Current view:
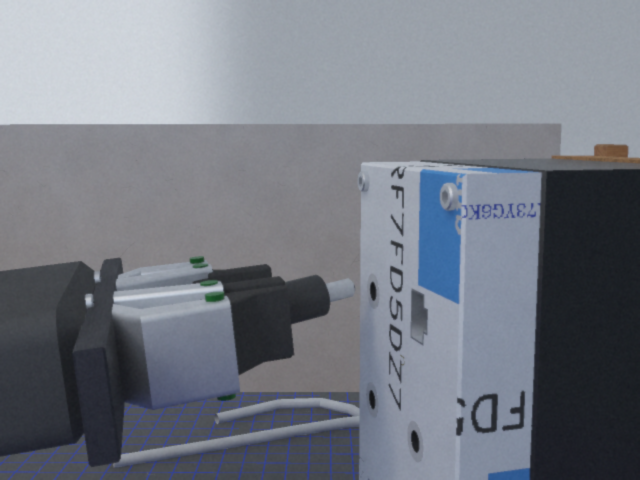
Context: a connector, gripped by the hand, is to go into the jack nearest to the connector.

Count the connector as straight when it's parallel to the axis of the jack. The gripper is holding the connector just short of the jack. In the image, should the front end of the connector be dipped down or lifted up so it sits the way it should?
down
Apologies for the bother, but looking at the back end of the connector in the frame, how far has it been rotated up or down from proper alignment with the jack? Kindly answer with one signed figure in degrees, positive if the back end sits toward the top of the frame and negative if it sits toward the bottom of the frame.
-9°
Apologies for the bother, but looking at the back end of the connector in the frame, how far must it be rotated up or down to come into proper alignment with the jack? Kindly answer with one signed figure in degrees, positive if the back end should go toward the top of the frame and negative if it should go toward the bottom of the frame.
+9°
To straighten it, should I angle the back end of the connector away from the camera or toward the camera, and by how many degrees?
Away from the camera, 12 degrees
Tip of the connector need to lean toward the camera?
Yes
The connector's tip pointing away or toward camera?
away
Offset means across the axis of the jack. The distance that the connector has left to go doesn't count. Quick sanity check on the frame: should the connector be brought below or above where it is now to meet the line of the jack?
Below
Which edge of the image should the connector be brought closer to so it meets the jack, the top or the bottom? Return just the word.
bottom
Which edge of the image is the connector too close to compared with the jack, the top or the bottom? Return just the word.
top
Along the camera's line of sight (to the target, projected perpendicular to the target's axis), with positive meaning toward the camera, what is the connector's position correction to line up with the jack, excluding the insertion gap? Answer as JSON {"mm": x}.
{"mm": -3}
